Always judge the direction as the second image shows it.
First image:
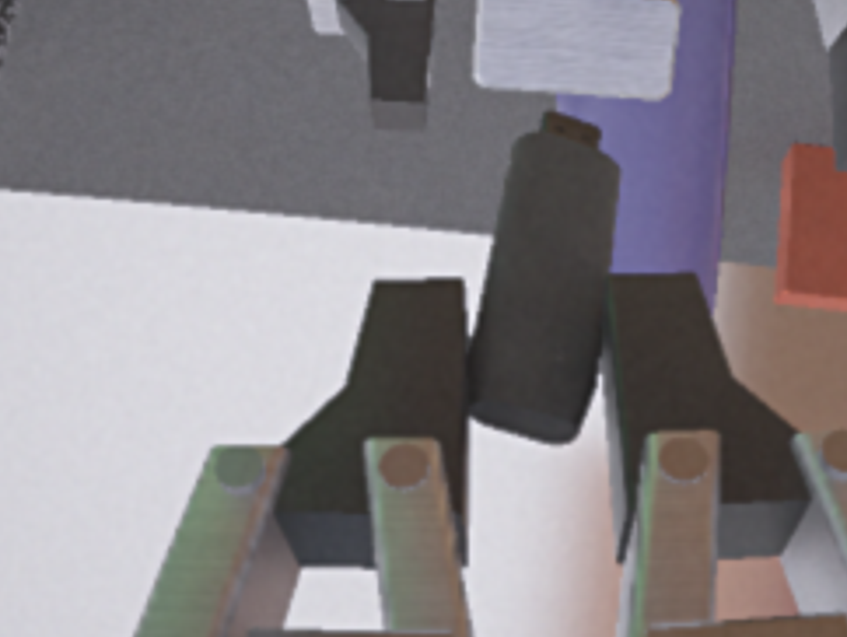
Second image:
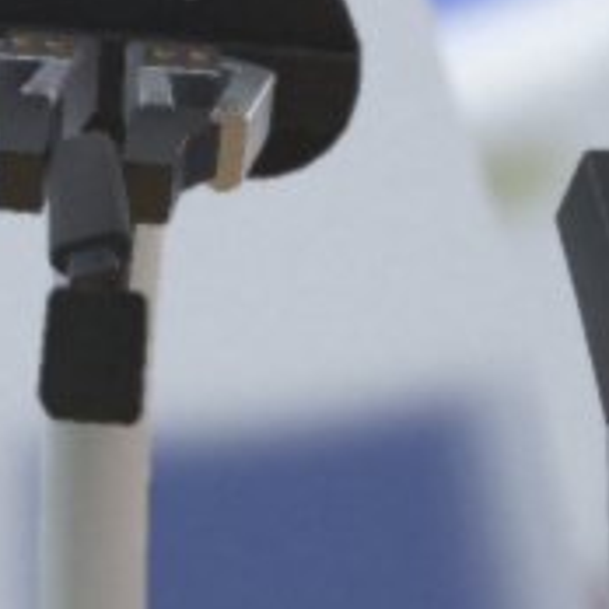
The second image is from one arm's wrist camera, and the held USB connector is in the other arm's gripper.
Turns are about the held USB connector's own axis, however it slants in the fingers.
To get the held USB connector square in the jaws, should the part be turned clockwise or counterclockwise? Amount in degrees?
19 degrees clockwise

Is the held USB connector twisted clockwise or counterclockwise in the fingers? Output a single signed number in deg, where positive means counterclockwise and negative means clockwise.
19
